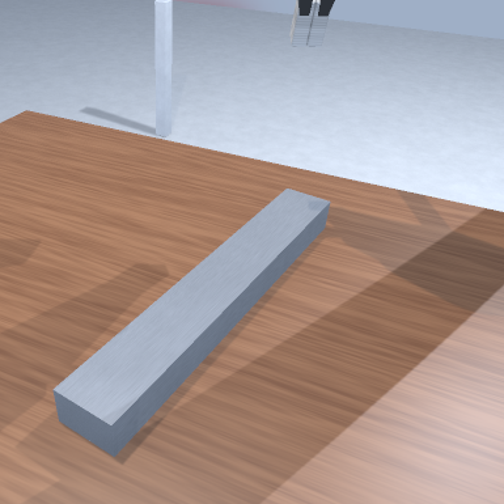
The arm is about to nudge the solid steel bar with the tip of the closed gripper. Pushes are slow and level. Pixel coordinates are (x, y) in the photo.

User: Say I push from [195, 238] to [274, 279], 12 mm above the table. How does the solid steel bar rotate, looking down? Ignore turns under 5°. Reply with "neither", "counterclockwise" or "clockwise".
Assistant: clockwise
